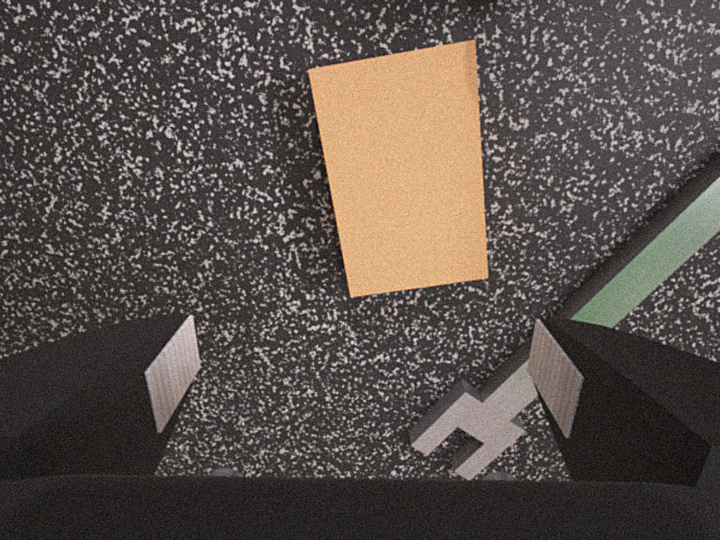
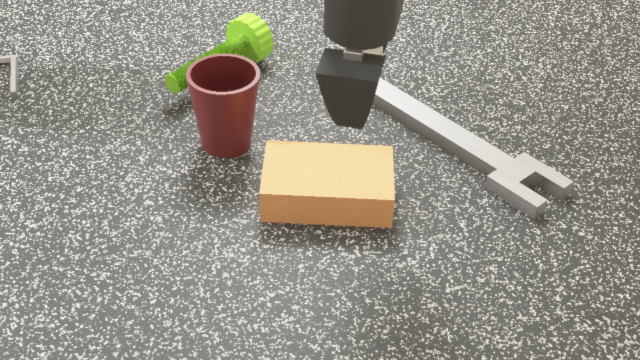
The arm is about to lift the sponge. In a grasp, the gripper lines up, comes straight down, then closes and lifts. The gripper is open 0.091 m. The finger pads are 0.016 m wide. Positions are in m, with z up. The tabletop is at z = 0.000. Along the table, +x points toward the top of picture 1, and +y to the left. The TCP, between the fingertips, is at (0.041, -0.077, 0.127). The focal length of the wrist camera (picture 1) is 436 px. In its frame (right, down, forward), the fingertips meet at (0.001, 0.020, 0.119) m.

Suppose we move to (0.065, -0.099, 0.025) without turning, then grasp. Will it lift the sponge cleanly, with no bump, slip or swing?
Yes.

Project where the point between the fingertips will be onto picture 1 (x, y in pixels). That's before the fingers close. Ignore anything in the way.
(410, 181)

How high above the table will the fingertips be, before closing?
0.025 m

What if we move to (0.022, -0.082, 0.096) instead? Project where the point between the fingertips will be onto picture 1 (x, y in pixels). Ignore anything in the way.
(376, 342)

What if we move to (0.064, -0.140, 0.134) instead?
(629, 276)

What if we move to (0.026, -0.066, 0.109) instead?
(328, 353)

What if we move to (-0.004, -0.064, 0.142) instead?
(316, 510)

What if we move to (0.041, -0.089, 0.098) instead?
(400, 296)

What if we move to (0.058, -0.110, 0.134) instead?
(496, 299)
